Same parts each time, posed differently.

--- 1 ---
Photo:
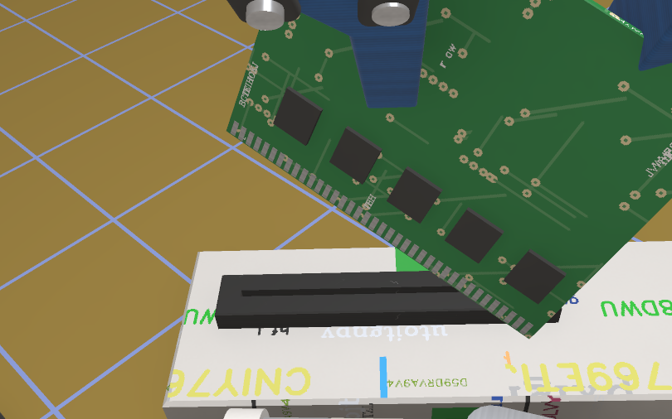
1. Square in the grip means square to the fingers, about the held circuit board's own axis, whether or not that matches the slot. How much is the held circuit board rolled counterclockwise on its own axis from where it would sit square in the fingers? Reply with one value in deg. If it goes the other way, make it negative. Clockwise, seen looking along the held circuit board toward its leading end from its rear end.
-28
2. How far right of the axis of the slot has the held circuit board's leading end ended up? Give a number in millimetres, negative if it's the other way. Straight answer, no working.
-2
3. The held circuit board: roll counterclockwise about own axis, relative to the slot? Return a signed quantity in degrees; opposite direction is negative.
-27
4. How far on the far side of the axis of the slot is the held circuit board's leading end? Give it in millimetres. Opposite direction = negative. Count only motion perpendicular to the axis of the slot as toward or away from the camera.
-17
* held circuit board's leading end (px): (375,231)
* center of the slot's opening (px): (386,290)
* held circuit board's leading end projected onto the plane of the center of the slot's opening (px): (378,342)

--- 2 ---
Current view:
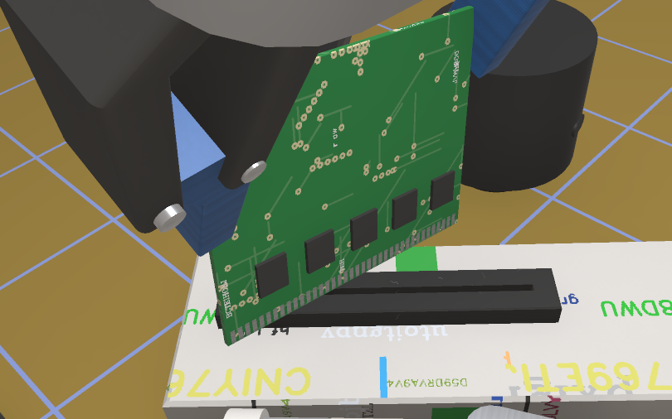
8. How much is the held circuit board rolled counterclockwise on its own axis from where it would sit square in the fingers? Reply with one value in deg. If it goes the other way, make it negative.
-4
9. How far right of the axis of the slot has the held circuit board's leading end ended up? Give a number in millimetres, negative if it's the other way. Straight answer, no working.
-9
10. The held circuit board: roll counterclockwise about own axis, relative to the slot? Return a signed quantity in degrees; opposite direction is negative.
41
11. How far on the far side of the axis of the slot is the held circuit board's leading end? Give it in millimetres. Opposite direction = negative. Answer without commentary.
1
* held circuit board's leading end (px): (353,276)
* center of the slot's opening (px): (386,290)
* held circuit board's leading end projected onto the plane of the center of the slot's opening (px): (353,290)

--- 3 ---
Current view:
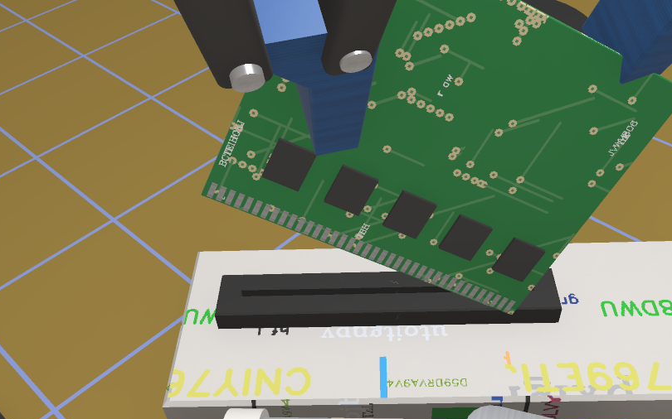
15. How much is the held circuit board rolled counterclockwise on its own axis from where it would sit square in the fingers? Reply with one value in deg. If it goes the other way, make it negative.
-15
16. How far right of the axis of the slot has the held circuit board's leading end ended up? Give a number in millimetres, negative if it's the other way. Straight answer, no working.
-5
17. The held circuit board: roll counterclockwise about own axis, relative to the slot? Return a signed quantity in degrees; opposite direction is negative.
0
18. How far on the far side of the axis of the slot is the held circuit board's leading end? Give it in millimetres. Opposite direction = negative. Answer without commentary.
-15
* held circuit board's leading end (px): (366,257)
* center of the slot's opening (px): (386,290)
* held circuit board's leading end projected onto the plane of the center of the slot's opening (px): (369,334)
